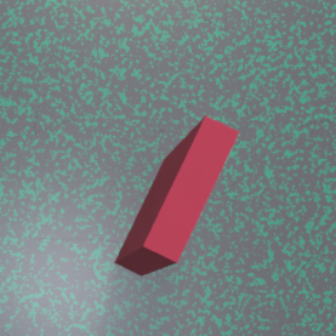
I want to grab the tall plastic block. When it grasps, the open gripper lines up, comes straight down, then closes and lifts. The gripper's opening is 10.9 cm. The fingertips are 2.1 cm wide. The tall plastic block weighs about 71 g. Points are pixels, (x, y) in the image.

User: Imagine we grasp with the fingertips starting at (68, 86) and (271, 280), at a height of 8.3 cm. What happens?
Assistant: It's held firmly, and lifts cleanly.
